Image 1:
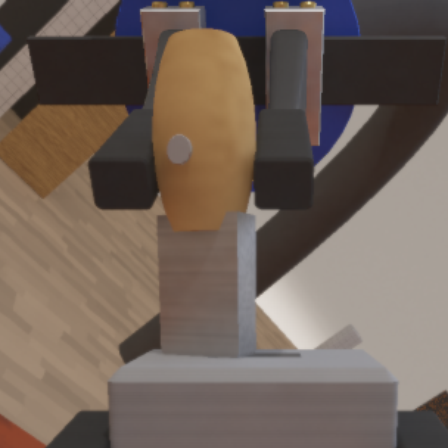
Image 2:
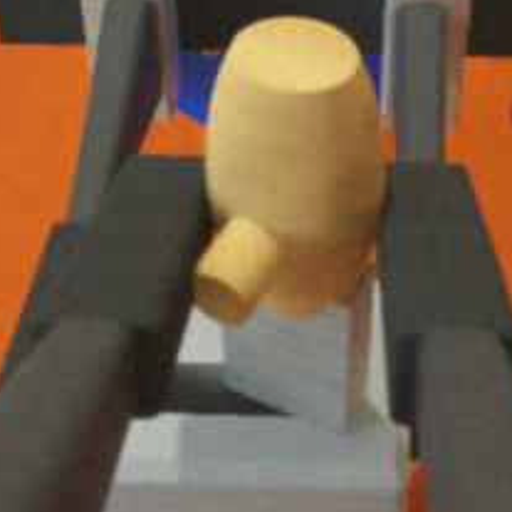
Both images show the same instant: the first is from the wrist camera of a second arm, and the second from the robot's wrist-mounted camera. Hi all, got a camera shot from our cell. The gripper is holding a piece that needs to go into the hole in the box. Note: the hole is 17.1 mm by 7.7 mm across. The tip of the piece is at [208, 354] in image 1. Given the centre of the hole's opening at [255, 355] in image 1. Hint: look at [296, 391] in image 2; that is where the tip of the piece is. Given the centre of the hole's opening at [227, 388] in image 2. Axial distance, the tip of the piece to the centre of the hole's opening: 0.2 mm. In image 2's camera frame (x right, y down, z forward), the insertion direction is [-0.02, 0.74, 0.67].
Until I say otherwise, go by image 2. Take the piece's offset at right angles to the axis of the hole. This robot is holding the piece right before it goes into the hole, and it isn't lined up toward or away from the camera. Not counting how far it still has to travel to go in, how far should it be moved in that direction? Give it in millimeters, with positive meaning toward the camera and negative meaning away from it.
-1.1 mm
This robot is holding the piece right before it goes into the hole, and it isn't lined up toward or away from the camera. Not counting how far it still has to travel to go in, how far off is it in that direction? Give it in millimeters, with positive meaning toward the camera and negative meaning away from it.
+1.1 mm
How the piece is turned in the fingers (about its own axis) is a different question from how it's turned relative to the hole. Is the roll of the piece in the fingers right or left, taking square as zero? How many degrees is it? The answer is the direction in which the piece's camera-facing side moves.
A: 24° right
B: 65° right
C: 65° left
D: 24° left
D
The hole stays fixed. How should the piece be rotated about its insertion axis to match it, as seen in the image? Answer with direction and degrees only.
counterclockwise 24 degrees
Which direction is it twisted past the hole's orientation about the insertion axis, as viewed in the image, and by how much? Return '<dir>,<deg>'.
clockwise,24
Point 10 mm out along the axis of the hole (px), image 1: [254, 300]
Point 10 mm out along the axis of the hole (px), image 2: [224, 340]
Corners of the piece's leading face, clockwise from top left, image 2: [254, 349], [363, 394], [340, 436], [229, 388]
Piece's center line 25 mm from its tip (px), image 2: [295, 260]
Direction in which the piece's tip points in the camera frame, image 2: [-0.02, 0.74, 0.67]
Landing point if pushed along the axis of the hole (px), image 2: [296, 392]
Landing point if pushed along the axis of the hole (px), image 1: [208, 354]
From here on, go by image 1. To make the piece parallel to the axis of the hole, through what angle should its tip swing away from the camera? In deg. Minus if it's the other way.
0
